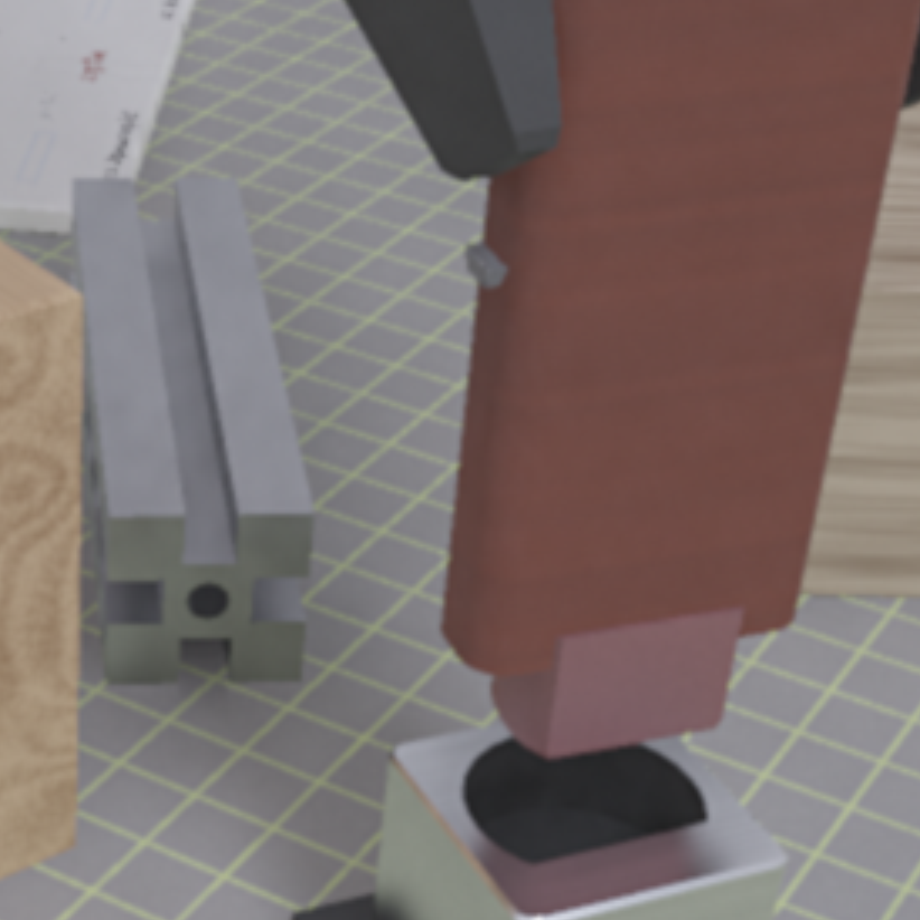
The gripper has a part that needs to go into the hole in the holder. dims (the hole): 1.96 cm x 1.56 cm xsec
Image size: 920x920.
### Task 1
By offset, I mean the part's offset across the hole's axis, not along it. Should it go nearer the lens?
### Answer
Yes
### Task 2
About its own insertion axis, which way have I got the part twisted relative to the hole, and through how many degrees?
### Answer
Clockwise, through 5 degrees.
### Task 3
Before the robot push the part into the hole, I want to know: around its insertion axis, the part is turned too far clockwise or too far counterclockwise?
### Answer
Too far clockwise
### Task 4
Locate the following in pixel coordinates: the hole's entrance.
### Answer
(584, 800)
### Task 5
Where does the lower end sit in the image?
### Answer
(604, 707)
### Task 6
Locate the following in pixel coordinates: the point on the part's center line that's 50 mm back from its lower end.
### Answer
(697, 119)
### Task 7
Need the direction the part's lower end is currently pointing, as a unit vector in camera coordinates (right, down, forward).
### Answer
[-0.01, 0.80, 0.60]
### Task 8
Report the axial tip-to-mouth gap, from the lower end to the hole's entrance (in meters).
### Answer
0.0054 m
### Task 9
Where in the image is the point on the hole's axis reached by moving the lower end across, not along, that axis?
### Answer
(593, 746)
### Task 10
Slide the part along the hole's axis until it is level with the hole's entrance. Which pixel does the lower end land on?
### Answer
(595, 761)
